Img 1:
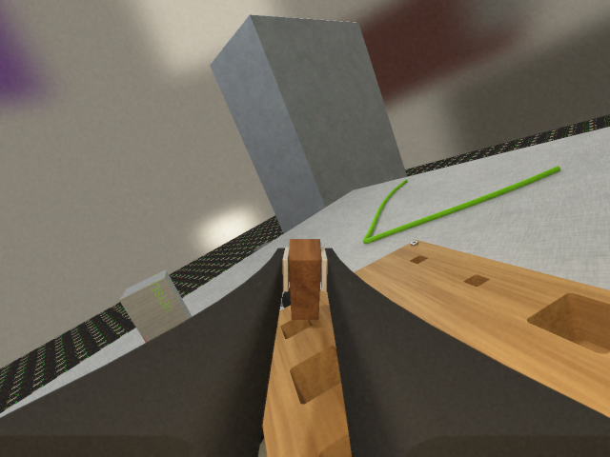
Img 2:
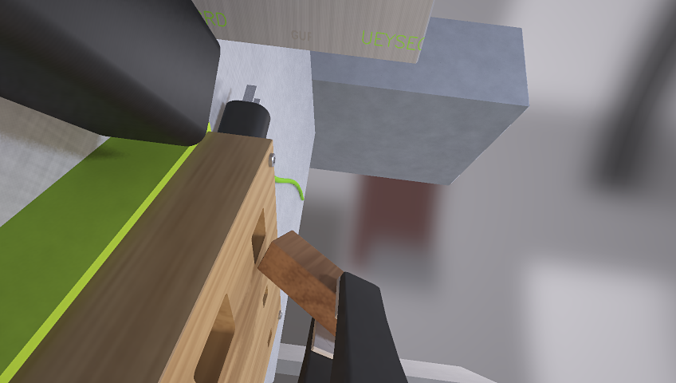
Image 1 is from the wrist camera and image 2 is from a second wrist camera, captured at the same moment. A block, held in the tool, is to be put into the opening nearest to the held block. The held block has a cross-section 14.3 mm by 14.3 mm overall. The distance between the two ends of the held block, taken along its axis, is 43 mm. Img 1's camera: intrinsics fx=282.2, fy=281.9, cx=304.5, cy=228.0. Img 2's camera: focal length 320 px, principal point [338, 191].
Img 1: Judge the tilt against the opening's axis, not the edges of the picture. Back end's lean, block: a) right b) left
a
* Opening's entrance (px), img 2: [259, 236]
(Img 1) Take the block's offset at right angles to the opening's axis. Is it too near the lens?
No
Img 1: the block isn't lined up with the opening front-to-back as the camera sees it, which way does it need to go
forward, toward the camera
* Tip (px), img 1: [304, 309]
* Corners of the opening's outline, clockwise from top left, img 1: [280, 325], [304, 312], [312, 325], [285, 339]
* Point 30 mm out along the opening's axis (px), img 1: [273, 277]
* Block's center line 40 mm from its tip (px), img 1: [304, 254]
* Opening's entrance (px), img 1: [295, 325]
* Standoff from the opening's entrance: 5.1 mm
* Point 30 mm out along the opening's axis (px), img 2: [341, 246]
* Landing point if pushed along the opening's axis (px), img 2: [261, 246]
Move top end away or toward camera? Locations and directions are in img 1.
away
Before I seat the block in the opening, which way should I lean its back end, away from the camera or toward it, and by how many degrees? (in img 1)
Away from the camera, by 29 degrees.
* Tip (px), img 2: [275, 248]
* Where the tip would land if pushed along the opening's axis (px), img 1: [308, 316]
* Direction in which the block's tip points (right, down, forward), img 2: [-0.78, -0.58, 0.23]
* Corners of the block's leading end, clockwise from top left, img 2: [271, 241], [292, 229], [278, 255], [256, 269]
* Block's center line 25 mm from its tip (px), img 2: [325, 290]
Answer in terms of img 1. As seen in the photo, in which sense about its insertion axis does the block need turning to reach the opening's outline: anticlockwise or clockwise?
anticlockwise
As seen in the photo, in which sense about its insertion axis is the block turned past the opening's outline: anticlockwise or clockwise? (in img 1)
clockwise
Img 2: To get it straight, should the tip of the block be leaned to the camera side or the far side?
Lean it 9° to the camera side.
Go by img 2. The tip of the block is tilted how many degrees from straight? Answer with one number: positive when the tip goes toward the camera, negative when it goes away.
-9°
